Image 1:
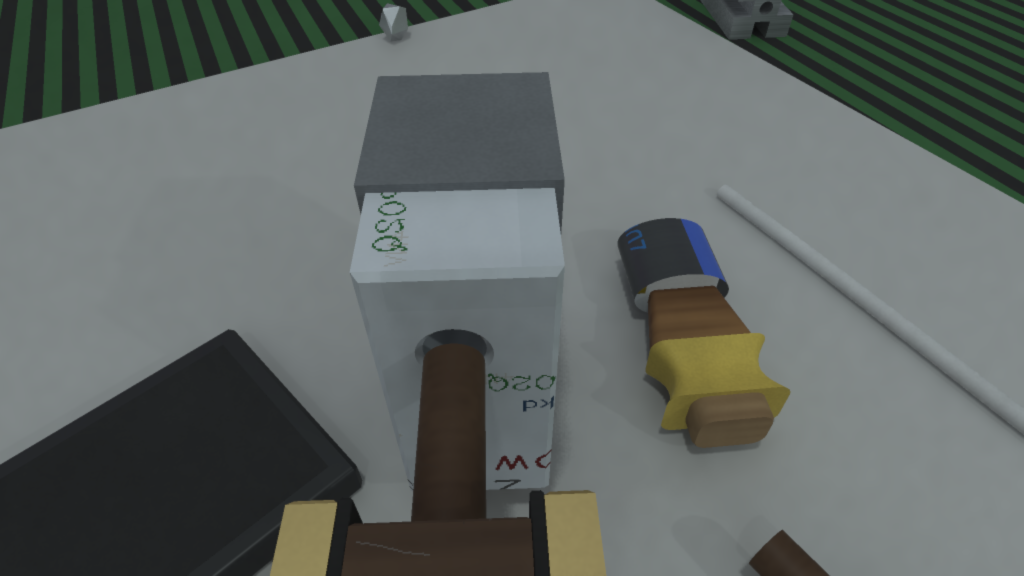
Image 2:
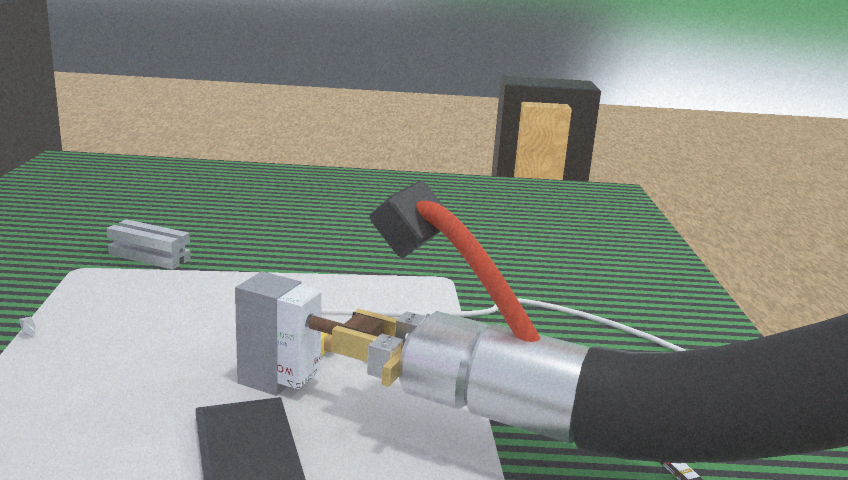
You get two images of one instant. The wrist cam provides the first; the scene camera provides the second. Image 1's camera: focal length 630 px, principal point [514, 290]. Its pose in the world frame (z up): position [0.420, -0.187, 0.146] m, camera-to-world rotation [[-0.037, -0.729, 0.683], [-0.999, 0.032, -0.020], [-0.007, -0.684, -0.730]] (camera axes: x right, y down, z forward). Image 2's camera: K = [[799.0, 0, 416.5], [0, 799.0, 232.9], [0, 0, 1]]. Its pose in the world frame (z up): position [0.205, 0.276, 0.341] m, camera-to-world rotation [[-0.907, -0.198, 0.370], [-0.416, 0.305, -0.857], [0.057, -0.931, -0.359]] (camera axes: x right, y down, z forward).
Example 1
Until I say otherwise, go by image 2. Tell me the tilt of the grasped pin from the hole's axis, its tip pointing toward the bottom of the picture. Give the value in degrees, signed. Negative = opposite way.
0
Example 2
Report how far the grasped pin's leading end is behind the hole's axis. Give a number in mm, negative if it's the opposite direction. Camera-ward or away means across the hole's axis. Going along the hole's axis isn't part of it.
0
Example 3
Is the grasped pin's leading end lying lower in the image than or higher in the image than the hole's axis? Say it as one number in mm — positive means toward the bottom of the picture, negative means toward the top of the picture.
0
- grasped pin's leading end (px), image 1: [454, 362]
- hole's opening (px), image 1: [454, 354]
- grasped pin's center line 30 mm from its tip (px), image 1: [448, 545]
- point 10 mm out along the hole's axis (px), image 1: [452, 405]
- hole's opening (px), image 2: [309, 321]
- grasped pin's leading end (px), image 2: [311, 322]
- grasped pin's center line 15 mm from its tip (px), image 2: [329, 327]
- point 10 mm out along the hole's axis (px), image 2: [321, 324]
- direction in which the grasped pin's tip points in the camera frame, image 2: [-0.91, -0.20, 0.37]
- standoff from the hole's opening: 2 mm
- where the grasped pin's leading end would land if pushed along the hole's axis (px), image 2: [309, 321]
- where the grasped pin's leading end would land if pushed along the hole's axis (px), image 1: [454, 354]
